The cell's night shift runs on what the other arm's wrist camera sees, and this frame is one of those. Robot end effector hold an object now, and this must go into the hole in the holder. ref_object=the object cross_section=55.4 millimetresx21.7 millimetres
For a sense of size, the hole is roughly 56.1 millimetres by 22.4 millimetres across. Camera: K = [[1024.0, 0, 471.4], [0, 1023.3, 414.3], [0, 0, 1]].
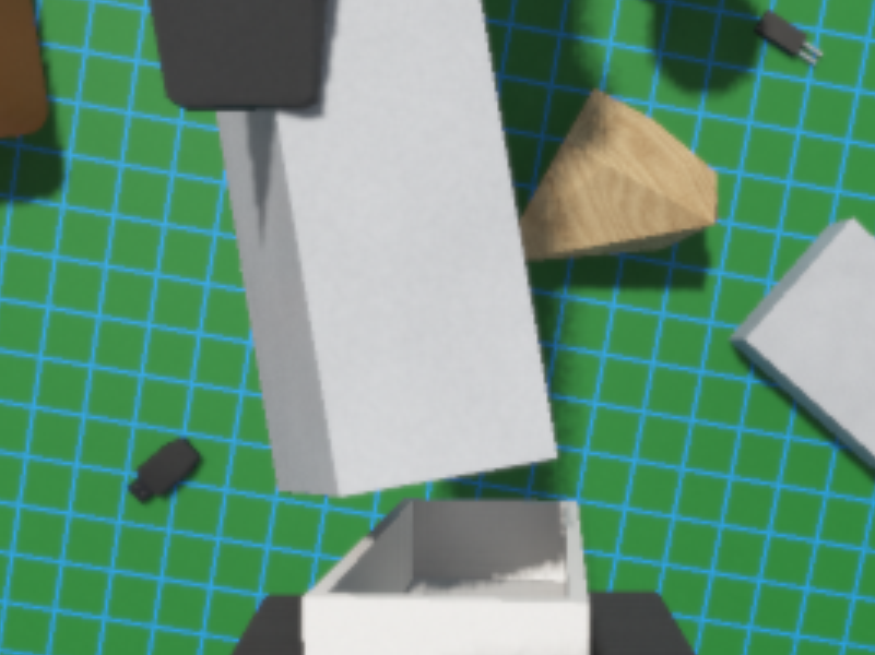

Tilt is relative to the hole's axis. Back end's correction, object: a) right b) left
a
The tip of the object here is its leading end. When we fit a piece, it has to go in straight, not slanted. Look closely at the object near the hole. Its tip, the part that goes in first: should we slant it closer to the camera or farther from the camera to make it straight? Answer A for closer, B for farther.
B
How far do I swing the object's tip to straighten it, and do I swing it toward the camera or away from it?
5°, away from the camera
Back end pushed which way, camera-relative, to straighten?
Toward the camera.
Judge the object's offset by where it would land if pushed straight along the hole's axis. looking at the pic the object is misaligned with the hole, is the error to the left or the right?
to the left
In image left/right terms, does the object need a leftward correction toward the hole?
No
